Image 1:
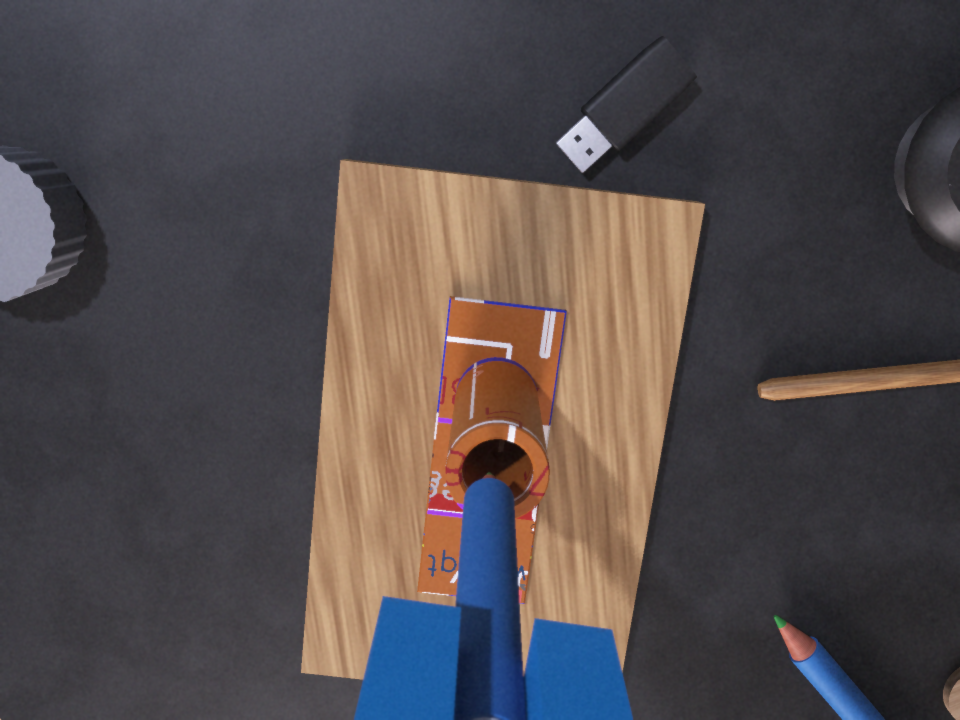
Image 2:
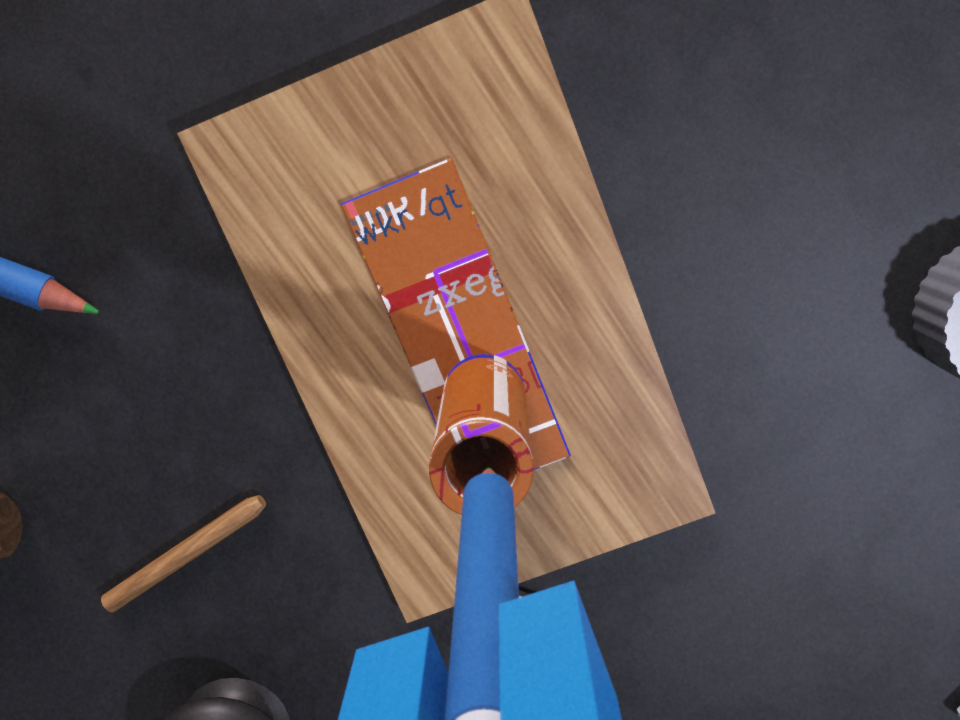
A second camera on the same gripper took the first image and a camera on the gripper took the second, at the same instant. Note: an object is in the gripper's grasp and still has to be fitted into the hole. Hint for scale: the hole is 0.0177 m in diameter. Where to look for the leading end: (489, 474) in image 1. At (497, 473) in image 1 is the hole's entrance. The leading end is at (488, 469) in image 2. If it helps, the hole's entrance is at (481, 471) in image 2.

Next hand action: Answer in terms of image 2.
It's lined up and straight, so guide it straight in.
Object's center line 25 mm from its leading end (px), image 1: (488, 516)
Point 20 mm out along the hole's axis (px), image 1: (498, 506)
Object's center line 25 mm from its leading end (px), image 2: (488, 511)
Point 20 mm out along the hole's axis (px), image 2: (479, 503)
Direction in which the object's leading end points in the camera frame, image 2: [0.01, -0.26, 0.97]
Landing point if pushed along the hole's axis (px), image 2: (488, 468)
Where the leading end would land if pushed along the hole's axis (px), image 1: (489, 473)
